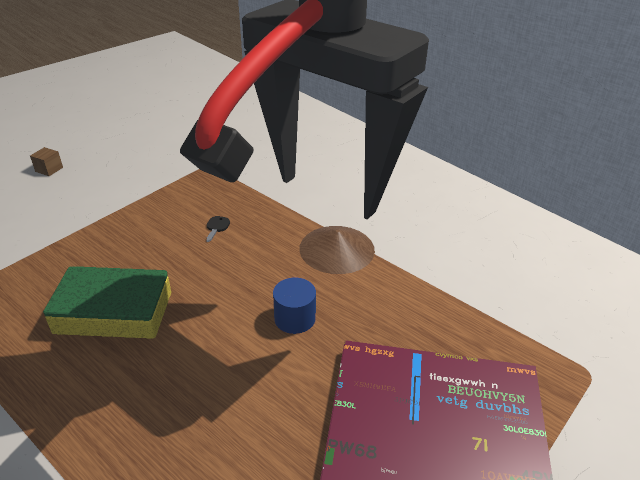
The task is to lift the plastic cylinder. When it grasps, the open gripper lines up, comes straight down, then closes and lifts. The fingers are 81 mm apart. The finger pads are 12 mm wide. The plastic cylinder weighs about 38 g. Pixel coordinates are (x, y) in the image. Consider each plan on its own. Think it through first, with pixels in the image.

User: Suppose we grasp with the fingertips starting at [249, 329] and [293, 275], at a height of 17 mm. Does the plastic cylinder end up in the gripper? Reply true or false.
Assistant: Way in: clear.
The fingers overlap it by 17 mm from their tips.
They only catch its edge, so the first finger pushes it aside.
Answer: false

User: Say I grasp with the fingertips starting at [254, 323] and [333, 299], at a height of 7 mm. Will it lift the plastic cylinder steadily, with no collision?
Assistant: Way in: clear.
The fingers overlap it by 27 mm from their tips.
Width at the pads: 38 mm
Once gripped, the pads press on it head-on.
Weight: about 38 g
Center of mass: [294, 305], 2 mm horizontally from the middle of where it's gripped
The pads can hold that.
Answer: Yes

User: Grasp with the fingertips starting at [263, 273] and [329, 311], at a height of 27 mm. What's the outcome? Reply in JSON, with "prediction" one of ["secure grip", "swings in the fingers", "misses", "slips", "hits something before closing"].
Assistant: Way in: clear.
The fingers overlap it by 8 mm from their tips.
Width at the pads: 39 mm
Once gripped, the pads press on it head-on.
Weight: about 38 g
Center of mass: [294, 305], 7 mm horizontally from the middle of where it's gripped
The pads can hold that.
Answer: {"prediction": "secure grip"}

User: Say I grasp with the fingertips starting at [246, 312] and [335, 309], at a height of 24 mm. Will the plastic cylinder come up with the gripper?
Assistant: Way in: clear.
The fingers overlap it by 11 mm from their tips.
Width at the pads: 37 mm
Once gripped, the pads press on it about 20° from head-on.
Weight: about 38 g
Center of mass: [294, 305], 13 mm horizontally from the middle of where it's gripped
The pads can hold that.
Answer: Yes.

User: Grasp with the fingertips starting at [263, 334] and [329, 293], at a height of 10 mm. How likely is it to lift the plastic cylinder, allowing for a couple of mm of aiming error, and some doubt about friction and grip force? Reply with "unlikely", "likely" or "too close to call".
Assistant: Way in: clear.
The fingers overlap it by 24 mm from their tips.
Width at the pads: 39 mm
Once gripped, the pads press on it head-on.
Weight: about 38 g
Center of mass: [294, 305], 5 mm horizontally from the middle of where it's gripped
The pads can hold that.
Answer: likely

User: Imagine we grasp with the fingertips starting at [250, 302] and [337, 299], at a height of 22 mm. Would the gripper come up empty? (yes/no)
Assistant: Way in: clear.
The fingers overlap it by 12 mm from their tips.
Width at the pads: 38 mm
Once gripped, the pads press on it head-on.
Weight: about 38 g
Center of mass: [294, 305], 1 mm horizontally from the middle of where it's gripped
The pads can hold that.
Answer: no
